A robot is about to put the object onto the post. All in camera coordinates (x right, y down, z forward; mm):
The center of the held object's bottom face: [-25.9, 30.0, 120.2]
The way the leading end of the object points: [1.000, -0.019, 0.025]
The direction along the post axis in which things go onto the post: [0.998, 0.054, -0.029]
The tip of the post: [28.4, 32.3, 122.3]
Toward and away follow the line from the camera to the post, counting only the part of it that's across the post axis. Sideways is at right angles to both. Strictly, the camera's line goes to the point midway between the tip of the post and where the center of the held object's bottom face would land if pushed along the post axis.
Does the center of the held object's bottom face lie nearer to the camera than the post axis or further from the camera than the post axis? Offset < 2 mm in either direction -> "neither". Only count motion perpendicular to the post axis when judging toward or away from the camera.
nearer

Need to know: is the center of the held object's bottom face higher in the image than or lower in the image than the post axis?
lower

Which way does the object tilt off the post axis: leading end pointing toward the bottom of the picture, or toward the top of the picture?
up

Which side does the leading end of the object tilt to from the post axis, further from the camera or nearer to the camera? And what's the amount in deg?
further, 2°
